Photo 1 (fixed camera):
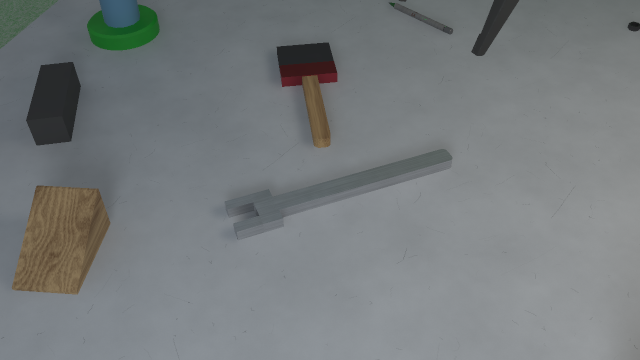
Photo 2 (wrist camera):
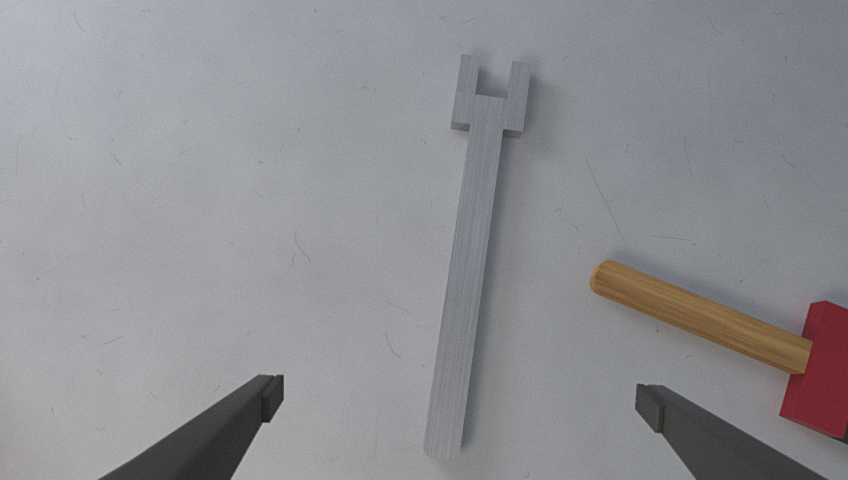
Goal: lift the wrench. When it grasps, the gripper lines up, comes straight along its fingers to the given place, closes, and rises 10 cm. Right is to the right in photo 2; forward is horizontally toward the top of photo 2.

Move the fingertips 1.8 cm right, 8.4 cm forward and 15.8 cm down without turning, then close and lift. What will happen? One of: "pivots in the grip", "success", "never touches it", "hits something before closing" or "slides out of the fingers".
success

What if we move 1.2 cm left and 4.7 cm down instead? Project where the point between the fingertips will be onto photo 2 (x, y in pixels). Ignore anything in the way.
[417, 388]

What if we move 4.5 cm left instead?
[296, 391]

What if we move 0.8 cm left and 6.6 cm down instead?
[429, 388]
